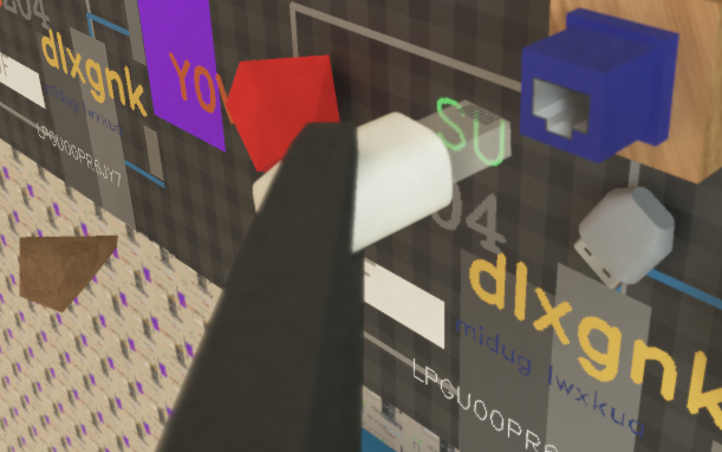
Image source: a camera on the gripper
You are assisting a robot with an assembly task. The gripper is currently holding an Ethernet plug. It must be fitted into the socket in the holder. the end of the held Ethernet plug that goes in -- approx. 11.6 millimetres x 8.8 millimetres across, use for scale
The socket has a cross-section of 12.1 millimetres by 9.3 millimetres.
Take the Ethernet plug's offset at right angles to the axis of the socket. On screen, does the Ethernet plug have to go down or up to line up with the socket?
Down
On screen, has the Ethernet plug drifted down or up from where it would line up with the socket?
Up
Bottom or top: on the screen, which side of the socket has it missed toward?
top
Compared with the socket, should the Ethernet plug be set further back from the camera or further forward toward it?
Further forward
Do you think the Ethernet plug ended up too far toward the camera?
No
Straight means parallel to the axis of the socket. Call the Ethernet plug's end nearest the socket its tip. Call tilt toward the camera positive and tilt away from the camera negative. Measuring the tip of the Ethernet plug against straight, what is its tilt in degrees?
+9°
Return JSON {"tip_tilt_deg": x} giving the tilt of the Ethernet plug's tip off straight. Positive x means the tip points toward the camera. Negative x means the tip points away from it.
{"tip_tilt_deg": 9}
